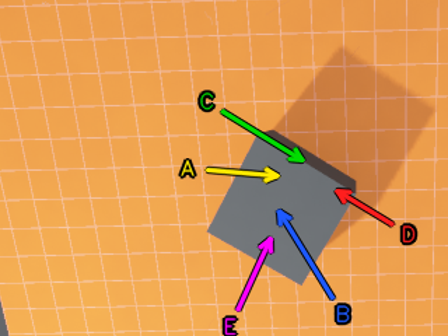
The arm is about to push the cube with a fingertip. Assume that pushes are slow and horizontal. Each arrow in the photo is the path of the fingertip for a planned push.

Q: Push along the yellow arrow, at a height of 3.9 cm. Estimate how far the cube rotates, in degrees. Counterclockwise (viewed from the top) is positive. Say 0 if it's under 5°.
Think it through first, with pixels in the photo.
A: The push goes from (207, 170) to (277, 175).
In the photo, it goes mostly right.
The center of mass is at (286, 204). Projected to the push's height, it's at (284, 208).
The push's line passes above the center of mass.
Pushing right, above the center of mass, turns it clockwise.
Answer: -16
